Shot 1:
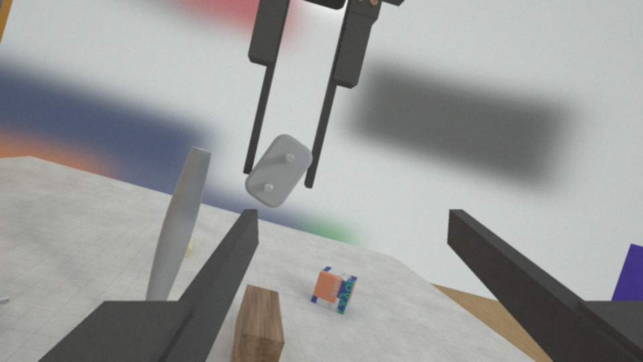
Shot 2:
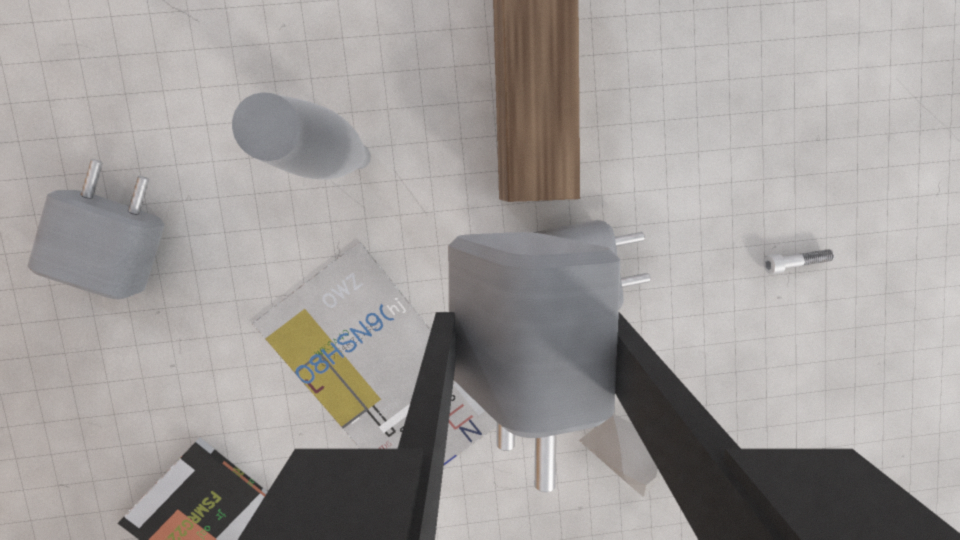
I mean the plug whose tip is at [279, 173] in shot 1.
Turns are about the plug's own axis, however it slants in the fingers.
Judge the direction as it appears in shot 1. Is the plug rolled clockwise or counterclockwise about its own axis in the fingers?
Clockwise

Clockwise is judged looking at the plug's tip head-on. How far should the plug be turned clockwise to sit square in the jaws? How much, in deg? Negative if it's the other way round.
-22.5
